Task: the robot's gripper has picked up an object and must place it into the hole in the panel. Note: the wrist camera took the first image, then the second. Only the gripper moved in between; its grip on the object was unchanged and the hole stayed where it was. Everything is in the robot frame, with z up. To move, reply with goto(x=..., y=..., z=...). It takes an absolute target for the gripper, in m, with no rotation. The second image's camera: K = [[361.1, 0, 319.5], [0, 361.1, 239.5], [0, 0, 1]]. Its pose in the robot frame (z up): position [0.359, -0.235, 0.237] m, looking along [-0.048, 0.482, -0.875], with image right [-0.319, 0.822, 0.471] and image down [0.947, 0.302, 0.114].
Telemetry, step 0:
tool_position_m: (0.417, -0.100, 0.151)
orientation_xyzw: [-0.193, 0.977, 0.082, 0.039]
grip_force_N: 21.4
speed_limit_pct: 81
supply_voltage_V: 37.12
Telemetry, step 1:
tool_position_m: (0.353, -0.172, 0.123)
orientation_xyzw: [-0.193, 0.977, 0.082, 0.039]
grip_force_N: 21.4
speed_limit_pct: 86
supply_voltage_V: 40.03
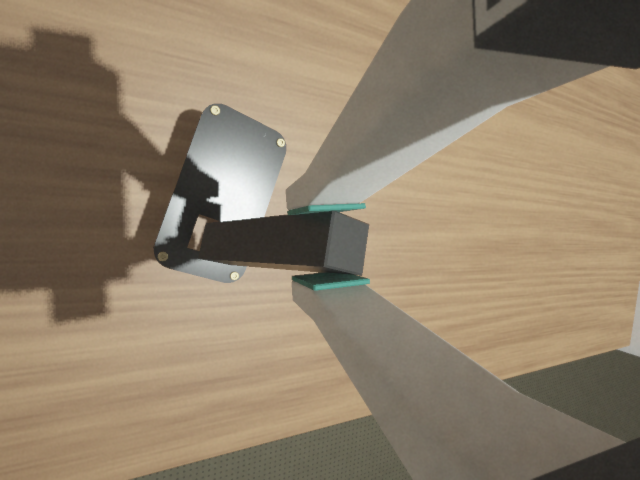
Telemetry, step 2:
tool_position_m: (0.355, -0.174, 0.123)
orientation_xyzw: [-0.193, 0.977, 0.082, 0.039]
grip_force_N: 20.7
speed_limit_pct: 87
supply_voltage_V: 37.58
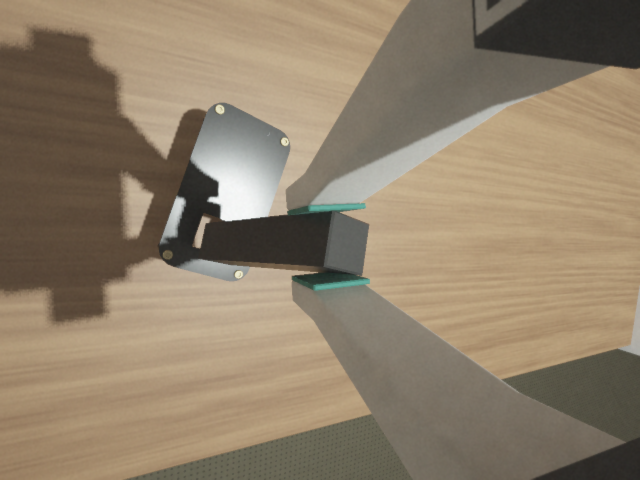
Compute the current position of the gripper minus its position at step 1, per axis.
(0.002, -0.002, 0.000)
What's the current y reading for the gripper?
-0.174 m
